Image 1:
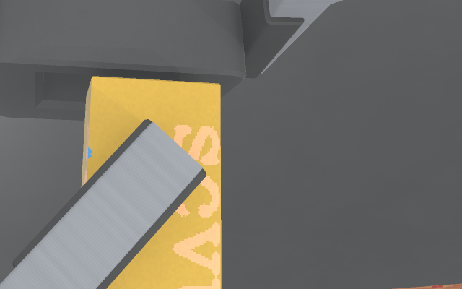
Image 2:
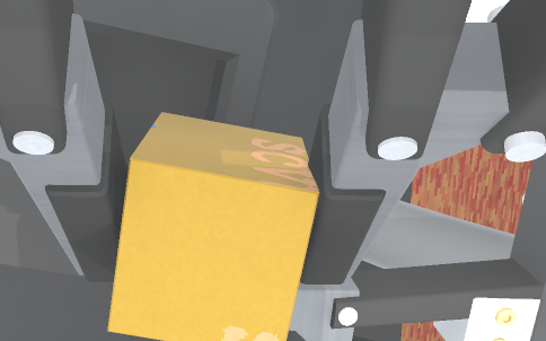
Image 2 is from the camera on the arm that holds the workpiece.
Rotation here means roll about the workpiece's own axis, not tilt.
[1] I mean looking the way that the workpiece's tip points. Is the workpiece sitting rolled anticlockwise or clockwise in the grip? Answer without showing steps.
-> Clockwise

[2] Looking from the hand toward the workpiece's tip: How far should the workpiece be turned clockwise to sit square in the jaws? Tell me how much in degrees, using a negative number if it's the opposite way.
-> -9

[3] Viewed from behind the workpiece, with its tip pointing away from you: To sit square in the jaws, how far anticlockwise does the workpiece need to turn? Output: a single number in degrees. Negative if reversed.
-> 9

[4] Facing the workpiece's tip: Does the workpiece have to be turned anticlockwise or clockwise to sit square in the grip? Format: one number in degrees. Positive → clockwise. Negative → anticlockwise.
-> 9
